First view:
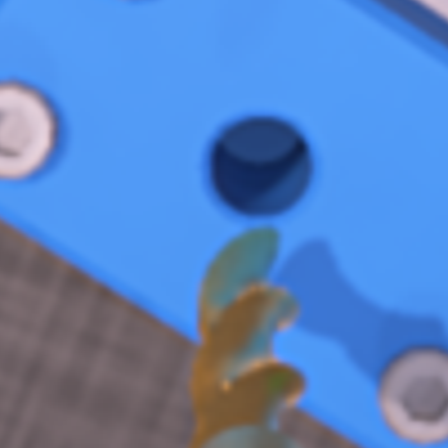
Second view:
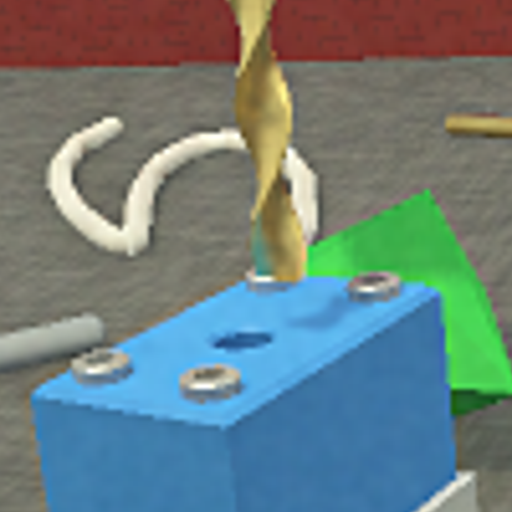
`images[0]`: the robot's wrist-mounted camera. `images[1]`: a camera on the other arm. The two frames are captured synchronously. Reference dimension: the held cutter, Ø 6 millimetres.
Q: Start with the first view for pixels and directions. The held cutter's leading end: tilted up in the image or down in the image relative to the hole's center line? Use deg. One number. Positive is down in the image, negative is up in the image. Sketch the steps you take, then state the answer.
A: Leading end at (247, 266)
30 mm back along its center line: (249, 411)
If it were straight, that would be at (249, 411)
The difference has a component of 0.0 px down in the image
At about 19.74 px/mm, that's 0.0 / 19.74 = 0.0 mm
Its rear end leans asin(0.0 / 30) = 0° that way
Answer: 0
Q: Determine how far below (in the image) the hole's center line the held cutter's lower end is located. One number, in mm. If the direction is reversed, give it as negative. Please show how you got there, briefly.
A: Leading end at (247, 266), hole at (261, 168)
Gap along the axis ≈ 6.7 mm
Pushed straight in, it lands at (247, 241)
Its miss has a component of 72.4 px down in the image
Scale that way ≈ 15.31 px/mm
Offset = 72.4 / 15.31 = 4.7 mm
Answer: 4.7
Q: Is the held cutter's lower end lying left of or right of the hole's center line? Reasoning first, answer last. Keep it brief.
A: Leading end at (247, 266), hole at (261, 168)
Gap along the axis ≈ 6.7 mm
Pushed straight in, it lands at (247, 241)
Its miss has a component of 14.5 px left
Scale that way ≈ 15.57 px/mm
Offset = 14.5 / 15.57 = 0.9 mm
Answer: left
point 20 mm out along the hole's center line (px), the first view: (264, 240)
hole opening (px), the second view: (243, 337)
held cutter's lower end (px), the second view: (280, 276)
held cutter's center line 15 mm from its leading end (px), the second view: (265, 139)
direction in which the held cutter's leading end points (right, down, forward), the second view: [0.09, 0.99, 0.14]
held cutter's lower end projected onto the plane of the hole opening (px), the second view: (287, 336)
